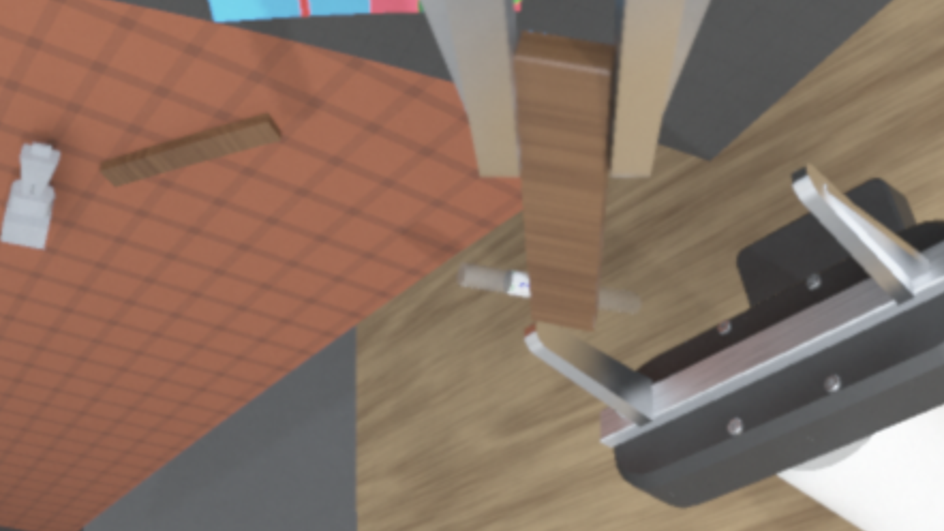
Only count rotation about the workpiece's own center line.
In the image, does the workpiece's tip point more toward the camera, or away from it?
Away

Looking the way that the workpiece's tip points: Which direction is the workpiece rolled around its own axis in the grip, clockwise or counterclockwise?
Clockwise

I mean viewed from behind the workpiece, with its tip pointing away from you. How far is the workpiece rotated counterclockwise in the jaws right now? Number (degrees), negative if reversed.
-12
